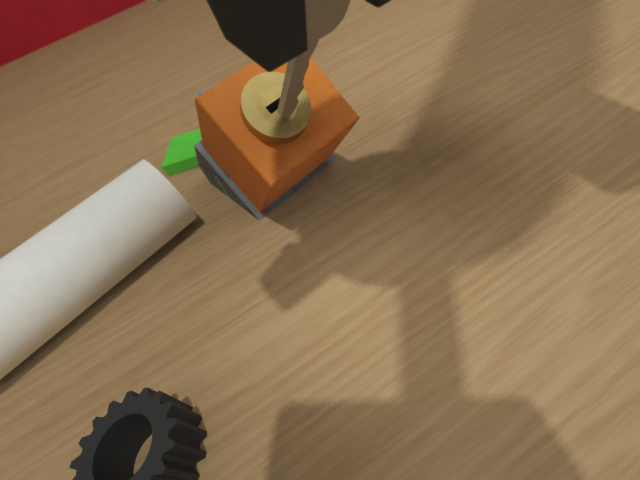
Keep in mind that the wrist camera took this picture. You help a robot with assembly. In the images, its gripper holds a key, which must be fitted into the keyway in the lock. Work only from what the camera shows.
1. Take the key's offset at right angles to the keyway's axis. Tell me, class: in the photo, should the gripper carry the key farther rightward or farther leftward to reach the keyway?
It should carry it farther leftward.
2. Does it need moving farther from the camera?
Yes.
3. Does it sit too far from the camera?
No.
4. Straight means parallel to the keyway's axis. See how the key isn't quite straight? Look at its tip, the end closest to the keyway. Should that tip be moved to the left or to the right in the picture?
Left
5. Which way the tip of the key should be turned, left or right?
It should be turned to the left.
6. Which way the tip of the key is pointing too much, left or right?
It points too much to the right.
